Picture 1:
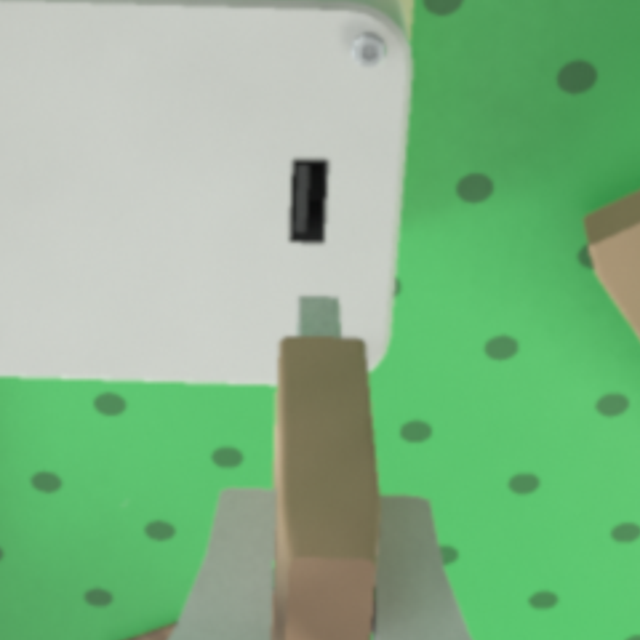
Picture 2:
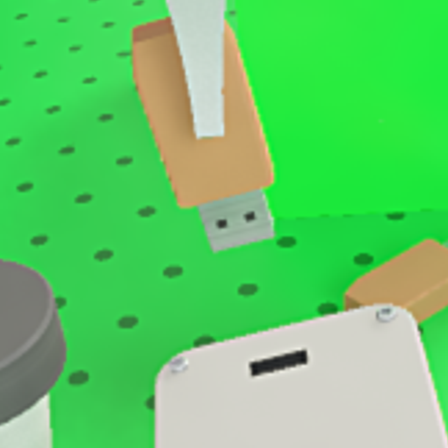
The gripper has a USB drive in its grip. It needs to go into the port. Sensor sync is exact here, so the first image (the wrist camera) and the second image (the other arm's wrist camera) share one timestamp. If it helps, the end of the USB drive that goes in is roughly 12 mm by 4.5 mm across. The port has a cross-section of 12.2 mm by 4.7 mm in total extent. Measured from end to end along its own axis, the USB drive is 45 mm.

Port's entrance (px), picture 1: (308, 201)
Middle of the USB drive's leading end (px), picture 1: (316, 341)
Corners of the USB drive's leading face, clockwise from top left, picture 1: (297, 294), (339, 295), (333, 386), (293, 385)
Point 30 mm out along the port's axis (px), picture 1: (311, 328)
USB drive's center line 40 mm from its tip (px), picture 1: (326, 585)
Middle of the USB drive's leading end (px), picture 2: (243, 238)
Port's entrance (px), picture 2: (278, 363)
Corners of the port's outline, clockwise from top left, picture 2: (249, 362), (306, 348), (308, 363), (250, 377)
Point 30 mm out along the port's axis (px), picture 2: (239, 245)
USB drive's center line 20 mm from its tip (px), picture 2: (214, 148)
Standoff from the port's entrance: 31 mm
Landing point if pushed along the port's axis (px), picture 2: (283, 360)
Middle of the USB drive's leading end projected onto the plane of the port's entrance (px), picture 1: (312, 208)

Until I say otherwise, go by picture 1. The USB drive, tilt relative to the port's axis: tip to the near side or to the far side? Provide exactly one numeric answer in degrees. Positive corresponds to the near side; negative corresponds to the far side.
0

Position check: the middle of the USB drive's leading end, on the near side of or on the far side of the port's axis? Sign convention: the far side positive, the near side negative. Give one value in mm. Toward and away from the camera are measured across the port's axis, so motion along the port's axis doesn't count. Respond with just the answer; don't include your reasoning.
1

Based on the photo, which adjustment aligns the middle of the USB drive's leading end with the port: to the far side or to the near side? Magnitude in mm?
Near side, 1 mm

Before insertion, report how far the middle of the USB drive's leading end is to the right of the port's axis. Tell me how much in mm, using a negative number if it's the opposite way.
0

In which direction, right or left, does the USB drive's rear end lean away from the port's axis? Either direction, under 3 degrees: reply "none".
none

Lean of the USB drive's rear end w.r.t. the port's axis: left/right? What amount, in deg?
Right, 1 degree

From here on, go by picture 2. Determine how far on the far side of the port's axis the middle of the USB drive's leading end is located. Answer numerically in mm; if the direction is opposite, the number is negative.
0
